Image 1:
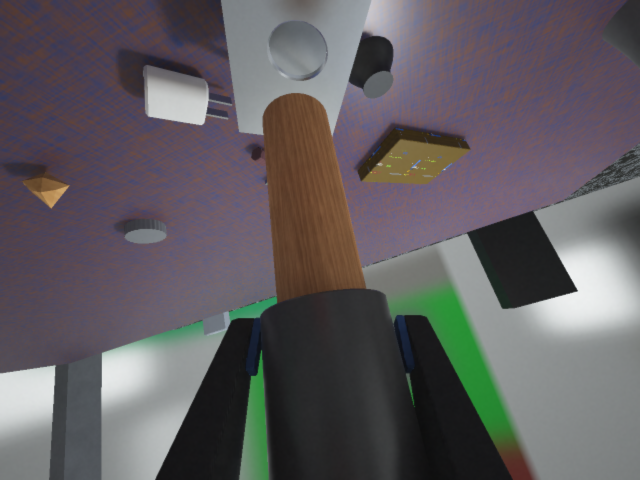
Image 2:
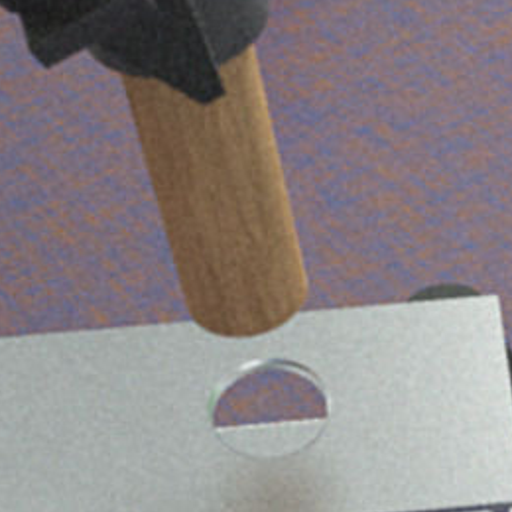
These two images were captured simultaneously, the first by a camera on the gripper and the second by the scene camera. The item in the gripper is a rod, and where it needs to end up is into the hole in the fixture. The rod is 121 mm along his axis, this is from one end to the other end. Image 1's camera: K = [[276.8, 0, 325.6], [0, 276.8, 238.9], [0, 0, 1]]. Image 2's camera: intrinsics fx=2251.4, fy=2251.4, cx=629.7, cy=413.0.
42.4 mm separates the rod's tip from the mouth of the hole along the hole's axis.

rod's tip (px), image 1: (295, 122)
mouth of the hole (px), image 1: (297, 53)
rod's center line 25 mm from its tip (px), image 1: (303, 172)
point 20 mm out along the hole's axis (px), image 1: (296, 84)
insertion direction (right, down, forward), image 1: [-0.02, -0.93, 0.38]
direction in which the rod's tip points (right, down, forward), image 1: [-0.16, -0.89, 0.43]
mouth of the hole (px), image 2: (269, 407)
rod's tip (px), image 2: (247, 293)
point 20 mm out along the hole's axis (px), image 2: (262, 355)
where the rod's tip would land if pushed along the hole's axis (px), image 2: (263, 408)
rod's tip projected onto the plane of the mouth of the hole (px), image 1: (297, 50)
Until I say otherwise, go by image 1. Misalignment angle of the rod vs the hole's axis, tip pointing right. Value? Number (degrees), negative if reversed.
-8
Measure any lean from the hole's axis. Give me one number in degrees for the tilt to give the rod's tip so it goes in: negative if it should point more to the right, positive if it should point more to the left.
-8°
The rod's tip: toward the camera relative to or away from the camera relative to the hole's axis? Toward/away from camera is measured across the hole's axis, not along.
toward
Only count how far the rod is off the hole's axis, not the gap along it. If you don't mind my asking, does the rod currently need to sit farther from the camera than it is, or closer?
farther
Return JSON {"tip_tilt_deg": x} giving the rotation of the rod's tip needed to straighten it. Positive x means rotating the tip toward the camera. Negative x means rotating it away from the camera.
{"tip_tilt_deg": 4}
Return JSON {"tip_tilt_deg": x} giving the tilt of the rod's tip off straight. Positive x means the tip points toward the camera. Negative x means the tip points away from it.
{"tip_tilt_deg": -4}
